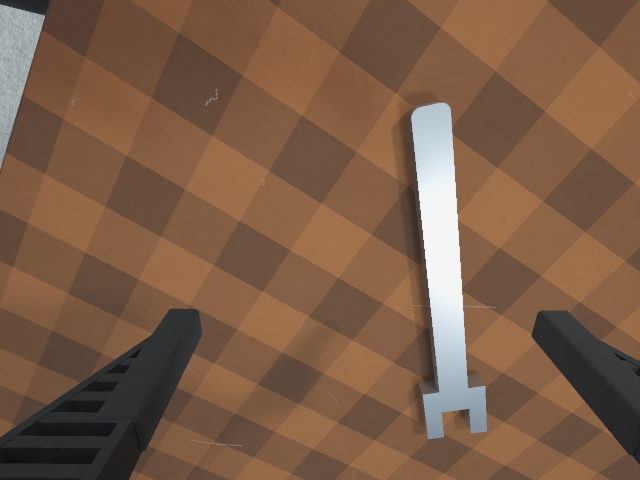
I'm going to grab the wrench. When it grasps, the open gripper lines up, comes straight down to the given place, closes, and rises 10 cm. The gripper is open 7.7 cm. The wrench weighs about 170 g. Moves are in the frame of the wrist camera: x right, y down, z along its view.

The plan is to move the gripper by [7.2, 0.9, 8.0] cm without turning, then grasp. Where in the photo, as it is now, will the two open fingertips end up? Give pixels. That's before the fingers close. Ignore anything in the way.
[417, 300] and [587, 301]

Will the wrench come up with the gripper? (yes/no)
yes

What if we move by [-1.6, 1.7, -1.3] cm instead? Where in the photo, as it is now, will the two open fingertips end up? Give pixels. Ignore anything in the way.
[99, 422] and [492, 425]

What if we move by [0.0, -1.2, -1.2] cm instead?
[180, 275] and [570, 276]
